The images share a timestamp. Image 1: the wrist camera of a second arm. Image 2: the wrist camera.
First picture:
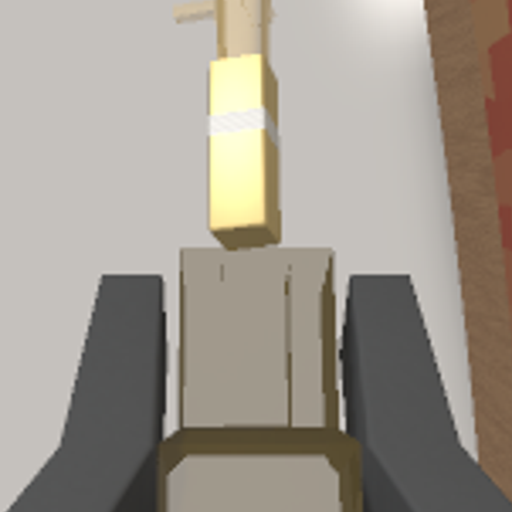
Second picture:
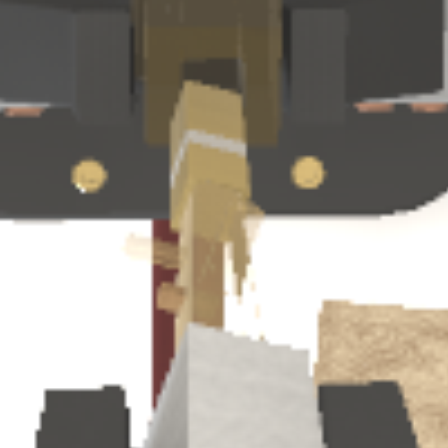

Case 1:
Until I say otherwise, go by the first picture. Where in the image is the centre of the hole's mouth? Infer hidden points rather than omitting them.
(254, 273)
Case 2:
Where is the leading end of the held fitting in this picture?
(245, 238)
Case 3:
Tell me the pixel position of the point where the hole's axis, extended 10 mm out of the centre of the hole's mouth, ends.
(253, 175)
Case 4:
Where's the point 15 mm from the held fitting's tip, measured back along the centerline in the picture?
(244, 96)
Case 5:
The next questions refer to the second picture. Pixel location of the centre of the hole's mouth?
(212, 87)
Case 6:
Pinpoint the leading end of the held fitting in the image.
(205, 110)
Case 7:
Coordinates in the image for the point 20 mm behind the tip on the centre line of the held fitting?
(211, 224)
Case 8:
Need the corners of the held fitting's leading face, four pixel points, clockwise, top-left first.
(185, 78), (241, 93), (223, 141), (169, 127)
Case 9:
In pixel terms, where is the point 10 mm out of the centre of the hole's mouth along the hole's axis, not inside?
(216, 138)
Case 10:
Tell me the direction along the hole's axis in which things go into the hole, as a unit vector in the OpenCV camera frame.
[-0.03, -0.61, 0.79]
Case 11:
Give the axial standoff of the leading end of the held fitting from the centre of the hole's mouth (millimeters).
3.2
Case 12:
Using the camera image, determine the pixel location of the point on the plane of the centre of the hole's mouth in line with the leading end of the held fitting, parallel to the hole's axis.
(204, 94)
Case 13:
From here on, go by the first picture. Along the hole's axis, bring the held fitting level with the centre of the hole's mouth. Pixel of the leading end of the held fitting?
(245, 270)
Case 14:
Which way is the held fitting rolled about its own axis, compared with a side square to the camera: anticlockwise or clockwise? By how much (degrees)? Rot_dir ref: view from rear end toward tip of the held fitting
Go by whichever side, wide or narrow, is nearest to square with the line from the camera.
16° clockwise
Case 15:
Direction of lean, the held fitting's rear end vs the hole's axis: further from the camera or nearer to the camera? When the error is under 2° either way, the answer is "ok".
ok
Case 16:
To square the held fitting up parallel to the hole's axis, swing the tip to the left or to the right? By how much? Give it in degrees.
0°
